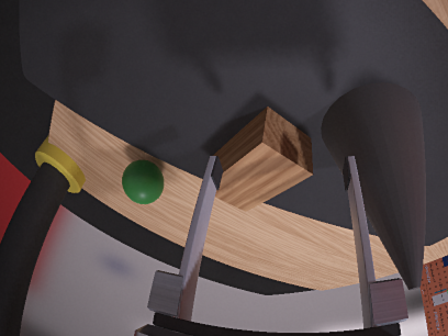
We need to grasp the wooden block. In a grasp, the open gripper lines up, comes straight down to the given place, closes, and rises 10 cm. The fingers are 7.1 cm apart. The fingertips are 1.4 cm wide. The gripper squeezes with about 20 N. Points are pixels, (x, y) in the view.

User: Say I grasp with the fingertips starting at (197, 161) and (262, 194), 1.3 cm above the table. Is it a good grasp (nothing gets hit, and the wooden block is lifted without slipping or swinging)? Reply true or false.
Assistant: true
